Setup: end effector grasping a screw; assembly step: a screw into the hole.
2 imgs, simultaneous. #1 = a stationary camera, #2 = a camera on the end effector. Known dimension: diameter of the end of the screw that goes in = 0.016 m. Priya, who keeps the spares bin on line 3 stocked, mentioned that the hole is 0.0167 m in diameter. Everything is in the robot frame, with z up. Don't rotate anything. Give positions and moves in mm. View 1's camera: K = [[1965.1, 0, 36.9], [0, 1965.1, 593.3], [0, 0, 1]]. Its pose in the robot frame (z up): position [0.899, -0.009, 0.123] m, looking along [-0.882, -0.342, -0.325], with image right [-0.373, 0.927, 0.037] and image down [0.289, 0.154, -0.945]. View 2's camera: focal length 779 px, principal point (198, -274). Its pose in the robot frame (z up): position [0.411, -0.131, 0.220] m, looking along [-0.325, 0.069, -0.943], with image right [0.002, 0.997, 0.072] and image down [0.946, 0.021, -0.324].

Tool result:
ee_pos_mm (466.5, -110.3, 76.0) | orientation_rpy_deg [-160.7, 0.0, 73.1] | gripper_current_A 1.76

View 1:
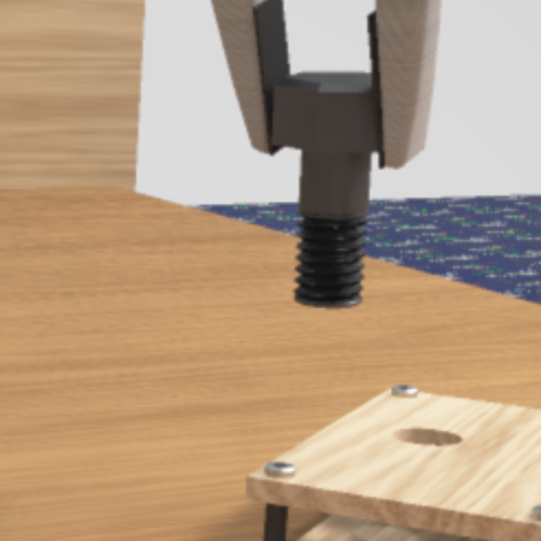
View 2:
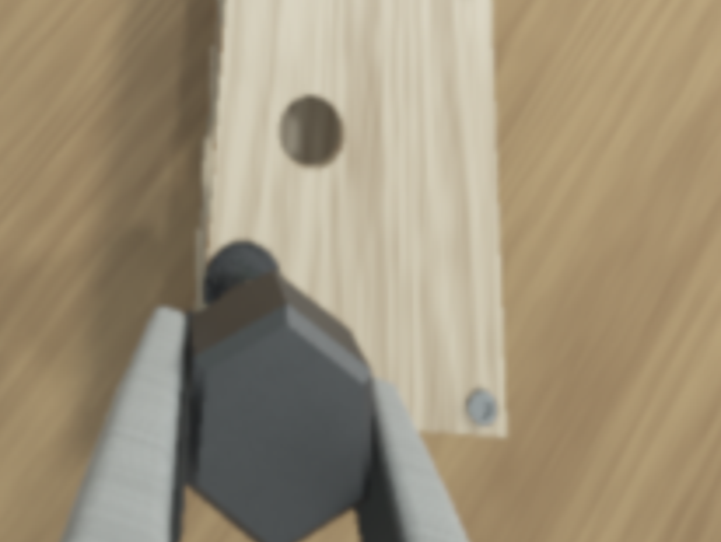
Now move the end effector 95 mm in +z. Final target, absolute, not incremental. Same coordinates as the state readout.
(466.5, -110.3, 171.0)
